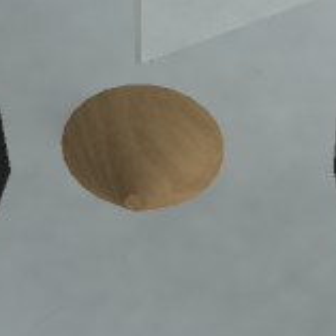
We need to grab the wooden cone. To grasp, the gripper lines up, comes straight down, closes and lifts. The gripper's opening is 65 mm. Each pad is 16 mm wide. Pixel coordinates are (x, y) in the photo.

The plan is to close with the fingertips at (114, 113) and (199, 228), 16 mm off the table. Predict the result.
It slips out of the fingers as they lift.
